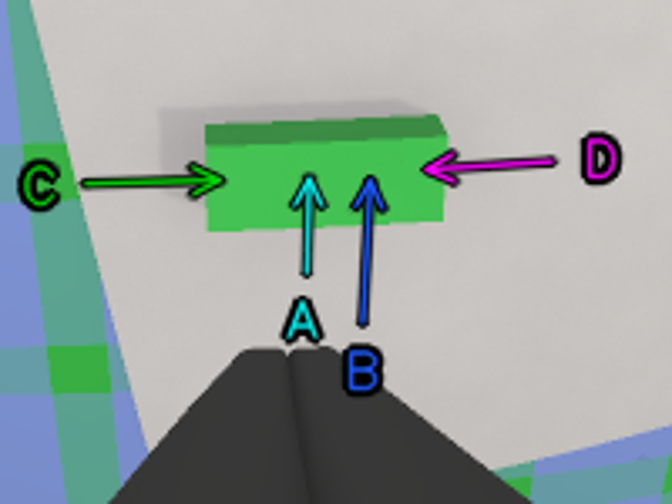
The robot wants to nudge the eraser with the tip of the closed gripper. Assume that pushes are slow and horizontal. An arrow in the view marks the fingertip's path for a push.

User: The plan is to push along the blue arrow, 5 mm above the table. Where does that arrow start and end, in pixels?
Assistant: From (362, 323) to (370, 181)

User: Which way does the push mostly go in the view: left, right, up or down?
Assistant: up

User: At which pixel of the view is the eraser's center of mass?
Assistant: (324, 173)

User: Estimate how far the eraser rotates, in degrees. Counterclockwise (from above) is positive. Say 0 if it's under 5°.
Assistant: 20
